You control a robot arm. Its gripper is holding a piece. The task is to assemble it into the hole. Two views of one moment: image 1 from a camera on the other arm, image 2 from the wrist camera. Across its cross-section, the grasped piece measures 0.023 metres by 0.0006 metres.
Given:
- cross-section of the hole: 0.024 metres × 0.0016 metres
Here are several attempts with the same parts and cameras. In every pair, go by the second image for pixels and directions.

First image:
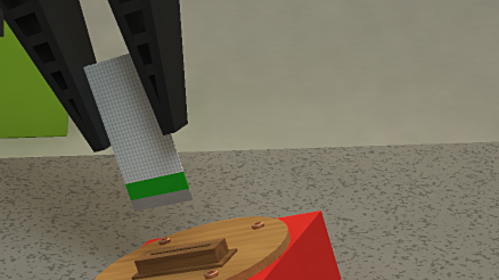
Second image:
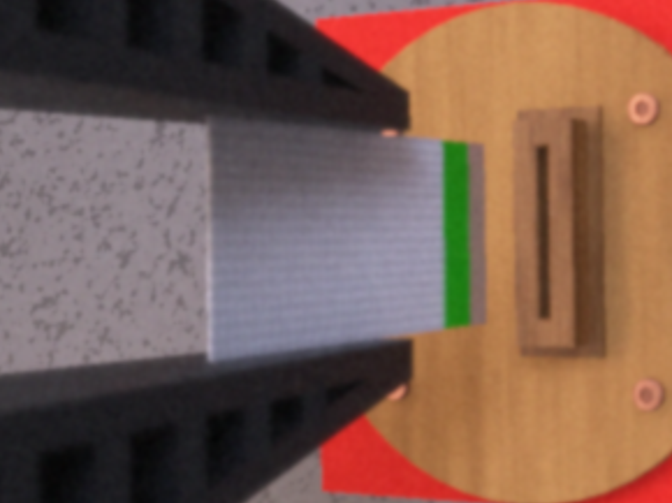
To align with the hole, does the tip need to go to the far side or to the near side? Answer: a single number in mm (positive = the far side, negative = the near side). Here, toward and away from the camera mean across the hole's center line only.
0
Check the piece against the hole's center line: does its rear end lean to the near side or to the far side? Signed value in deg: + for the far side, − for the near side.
0.0
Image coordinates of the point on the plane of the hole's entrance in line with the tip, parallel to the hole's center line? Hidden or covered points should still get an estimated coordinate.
[542, 232]

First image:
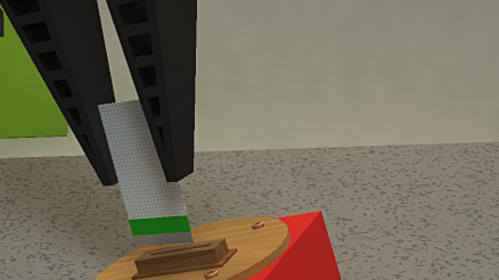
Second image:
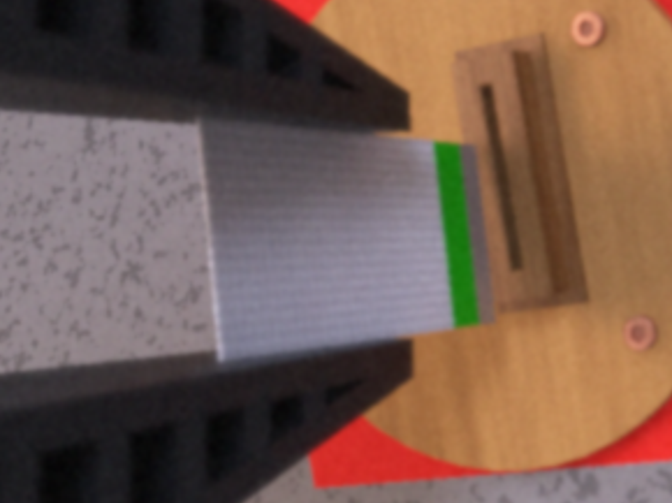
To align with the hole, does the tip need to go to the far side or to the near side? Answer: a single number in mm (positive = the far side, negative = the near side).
-3
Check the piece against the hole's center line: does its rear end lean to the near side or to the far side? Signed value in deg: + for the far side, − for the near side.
0.0
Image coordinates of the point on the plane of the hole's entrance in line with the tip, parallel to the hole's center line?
[490, 232]
